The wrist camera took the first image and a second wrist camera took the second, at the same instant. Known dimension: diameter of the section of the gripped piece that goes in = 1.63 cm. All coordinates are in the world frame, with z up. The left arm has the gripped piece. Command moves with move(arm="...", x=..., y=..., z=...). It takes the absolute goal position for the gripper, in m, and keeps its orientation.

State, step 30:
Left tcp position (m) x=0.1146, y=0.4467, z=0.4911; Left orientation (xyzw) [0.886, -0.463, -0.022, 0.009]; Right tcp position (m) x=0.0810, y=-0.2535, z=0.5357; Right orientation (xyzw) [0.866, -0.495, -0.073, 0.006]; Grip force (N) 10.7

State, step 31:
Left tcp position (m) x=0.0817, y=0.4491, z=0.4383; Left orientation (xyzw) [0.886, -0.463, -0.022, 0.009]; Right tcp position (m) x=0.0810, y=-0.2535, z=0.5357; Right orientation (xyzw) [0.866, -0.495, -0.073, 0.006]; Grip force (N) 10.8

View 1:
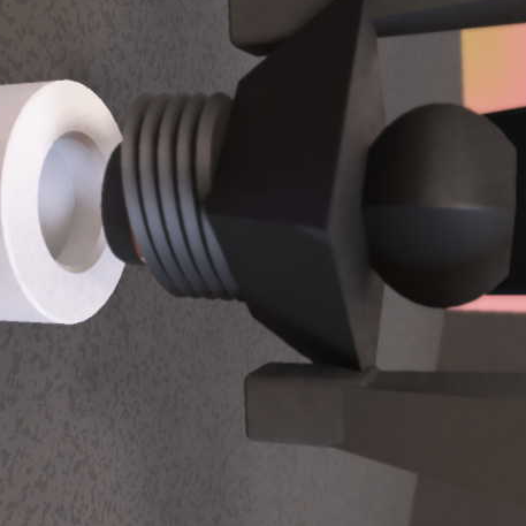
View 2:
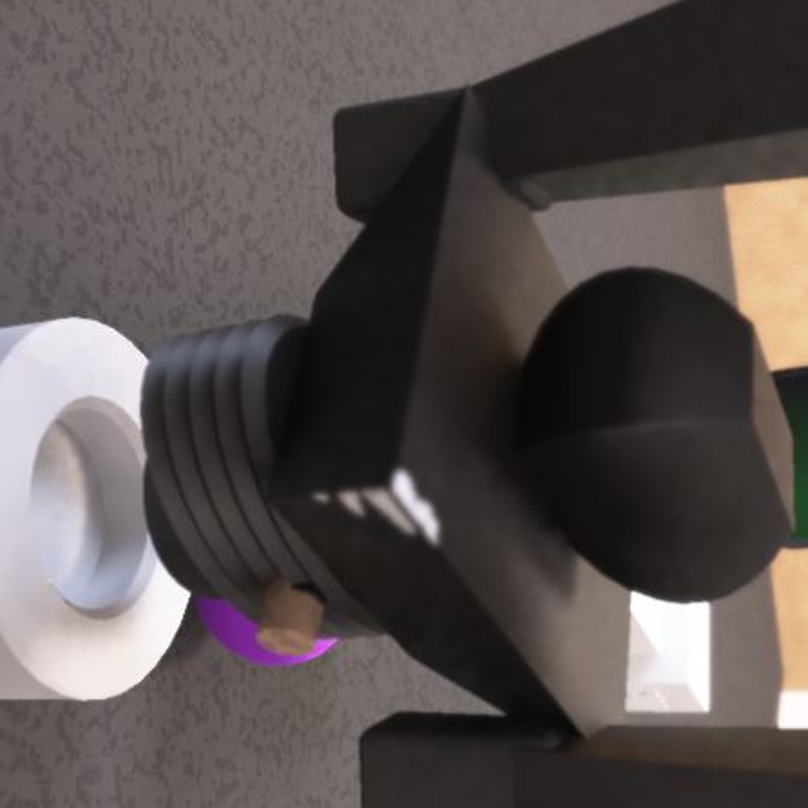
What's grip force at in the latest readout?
10.8 N
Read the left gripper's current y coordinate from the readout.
0.4491 m
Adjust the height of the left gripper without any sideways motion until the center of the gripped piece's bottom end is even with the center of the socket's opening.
move(arm="left", x=0.0817, y=0.4491, z=0.4298)
